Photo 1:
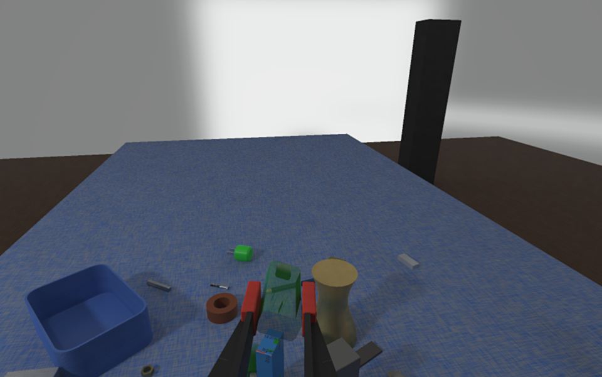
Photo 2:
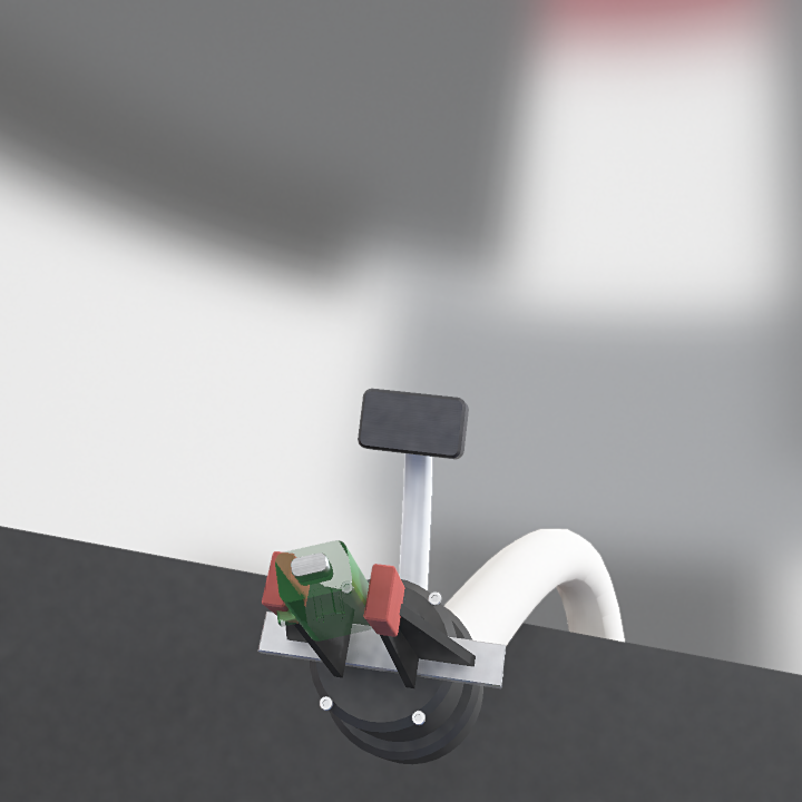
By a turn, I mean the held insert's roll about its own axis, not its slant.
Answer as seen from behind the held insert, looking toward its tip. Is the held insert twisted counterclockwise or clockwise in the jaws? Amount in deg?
20° clockwise
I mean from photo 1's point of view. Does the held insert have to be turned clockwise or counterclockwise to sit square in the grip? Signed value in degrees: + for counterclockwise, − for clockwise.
+20
